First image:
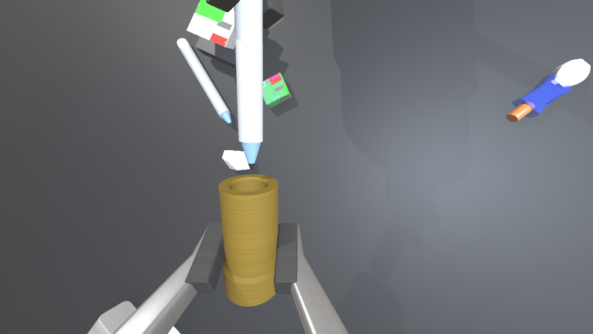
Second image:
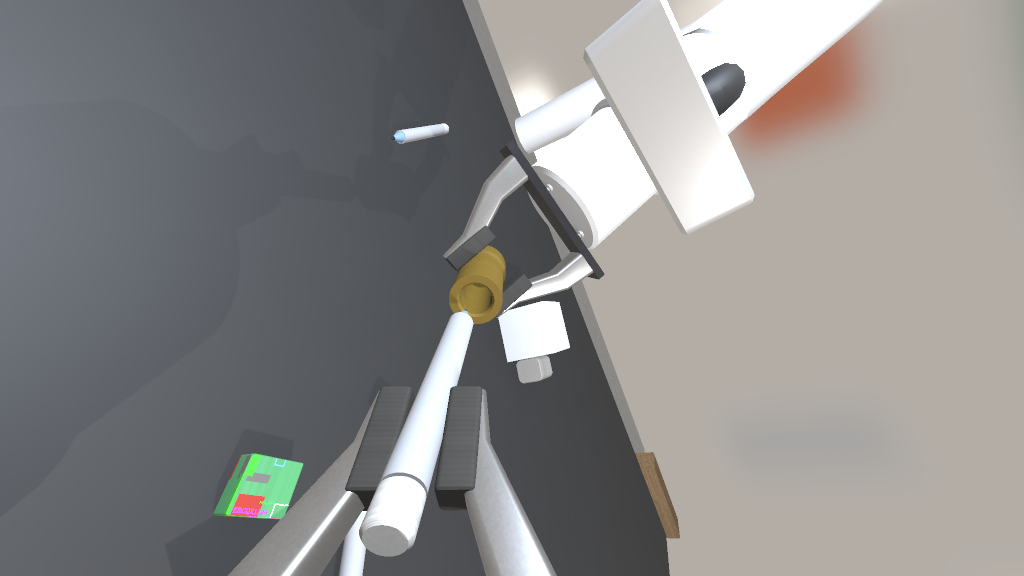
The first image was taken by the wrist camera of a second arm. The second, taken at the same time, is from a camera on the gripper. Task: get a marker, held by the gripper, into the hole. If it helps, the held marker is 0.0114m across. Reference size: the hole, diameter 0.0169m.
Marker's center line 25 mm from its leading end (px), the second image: (457, 334)

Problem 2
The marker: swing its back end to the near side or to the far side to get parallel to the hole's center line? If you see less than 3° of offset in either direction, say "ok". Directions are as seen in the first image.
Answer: ok

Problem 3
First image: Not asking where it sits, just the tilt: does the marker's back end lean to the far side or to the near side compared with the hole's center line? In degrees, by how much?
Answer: 1° to the far side
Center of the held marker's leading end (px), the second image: (465, 310)
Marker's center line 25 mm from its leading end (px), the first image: (250, 118)
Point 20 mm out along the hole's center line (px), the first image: (247, 141)
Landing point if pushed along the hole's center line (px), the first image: (251, 179)
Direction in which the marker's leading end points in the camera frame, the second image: [0.02, -0.35, 0.94]
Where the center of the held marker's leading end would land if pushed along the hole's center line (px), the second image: (466, 306)
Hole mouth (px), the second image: (475, 300)
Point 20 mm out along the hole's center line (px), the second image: (471, 316)

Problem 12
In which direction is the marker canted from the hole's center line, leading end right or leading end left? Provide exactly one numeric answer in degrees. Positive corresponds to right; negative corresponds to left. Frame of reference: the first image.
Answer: -1

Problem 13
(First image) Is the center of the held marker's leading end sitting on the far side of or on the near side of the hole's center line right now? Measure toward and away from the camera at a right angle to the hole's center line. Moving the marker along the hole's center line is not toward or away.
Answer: Far side
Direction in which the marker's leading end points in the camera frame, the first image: [-0.04, 0.96, 0.26]
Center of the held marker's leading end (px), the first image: (251, 169)
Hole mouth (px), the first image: (249, 183)

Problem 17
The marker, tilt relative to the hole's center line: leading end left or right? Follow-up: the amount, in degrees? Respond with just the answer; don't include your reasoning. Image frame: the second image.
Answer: 2° right

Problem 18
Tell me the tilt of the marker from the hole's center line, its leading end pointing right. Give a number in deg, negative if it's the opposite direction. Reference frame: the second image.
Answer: 2
